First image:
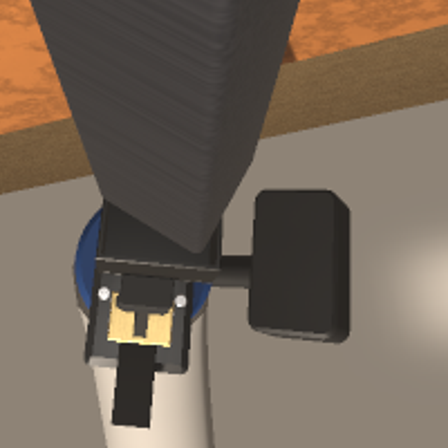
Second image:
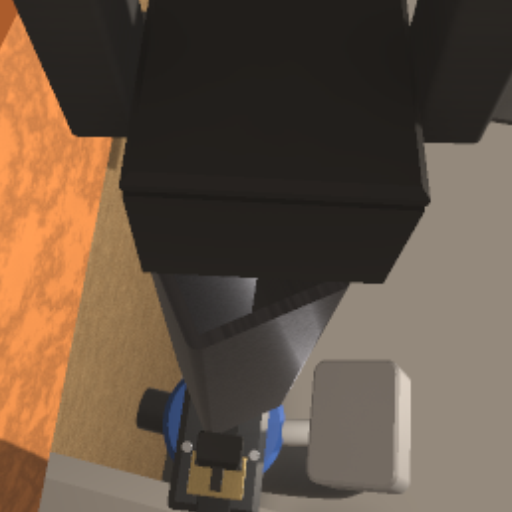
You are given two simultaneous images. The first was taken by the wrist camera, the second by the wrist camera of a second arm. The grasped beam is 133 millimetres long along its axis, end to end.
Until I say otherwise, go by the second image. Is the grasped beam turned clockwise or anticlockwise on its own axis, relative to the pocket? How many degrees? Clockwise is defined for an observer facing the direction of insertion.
26.1 degrees clockwise
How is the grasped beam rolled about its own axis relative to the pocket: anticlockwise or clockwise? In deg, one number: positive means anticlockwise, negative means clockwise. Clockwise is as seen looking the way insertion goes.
-26.1
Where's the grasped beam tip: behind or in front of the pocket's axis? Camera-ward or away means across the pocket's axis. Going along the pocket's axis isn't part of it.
in front
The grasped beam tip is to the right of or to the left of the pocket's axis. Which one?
left
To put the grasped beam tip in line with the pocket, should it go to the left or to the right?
right
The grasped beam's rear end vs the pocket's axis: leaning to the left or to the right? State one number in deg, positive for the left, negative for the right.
0.5
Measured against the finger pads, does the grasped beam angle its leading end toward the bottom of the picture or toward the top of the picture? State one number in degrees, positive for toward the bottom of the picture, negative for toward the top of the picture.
0.3
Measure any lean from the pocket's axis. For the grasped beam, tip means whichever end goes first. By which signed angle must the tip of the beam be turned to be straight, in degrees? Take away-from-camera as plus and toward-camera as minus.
+4.0°
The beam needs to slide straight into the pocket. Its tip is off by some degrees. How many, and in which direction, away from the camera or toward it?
4.0 degrees, toward the camera.
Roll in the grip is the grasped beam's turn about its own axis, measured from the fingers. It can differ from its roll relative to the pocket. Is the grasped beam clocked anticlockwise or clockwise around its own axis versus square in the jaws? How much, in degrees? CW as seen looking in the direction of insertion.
30.6 degrees clockwise
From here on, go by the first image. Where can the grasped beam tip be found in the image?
x=177, y=174
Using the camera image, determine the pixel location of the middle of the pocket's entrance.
x=163, y=202
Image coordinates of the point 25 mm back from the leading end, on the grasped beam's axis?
x=177, y=142
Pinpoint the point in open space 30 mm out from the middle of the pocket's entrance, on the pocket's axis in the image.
x=169, y=171
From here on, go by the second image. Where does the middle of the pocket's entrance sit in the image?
x=265, y=178
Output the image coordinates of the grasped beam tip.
x=239, y=240
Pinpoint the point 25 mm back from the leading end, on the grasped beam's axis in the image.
x=236, y=286
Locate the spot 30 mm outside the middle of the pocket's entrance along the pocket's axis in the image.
x=256, y=261
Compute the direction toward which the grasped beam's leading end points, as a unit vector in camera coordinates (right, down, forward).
[0.04, -0.42, -0.91]
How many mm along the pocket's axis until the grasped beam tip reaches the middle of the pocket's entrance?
16.1 mm
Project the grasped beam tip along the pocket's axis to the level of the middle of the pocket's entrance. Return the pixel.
x=242, y=191
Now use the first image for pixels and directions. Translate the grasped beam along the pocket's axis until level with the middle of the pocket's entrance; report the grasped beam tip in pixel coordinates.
x=173, y=190
